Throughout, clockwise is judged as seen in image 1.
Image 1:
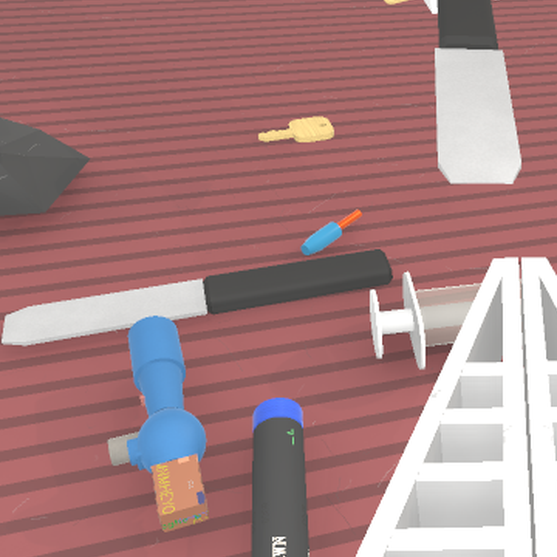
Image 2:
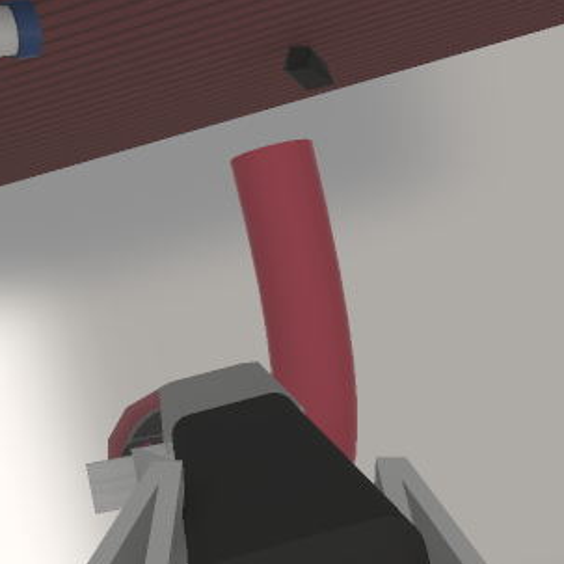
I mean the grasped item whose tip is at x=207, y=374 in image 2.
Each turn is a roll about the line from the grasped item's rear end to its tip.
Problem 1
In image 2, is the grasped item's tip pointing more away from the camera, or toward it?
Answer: away

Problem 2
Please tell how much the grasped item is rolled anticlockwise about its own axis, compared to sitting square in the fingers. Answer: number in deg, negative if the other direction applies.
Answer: -13
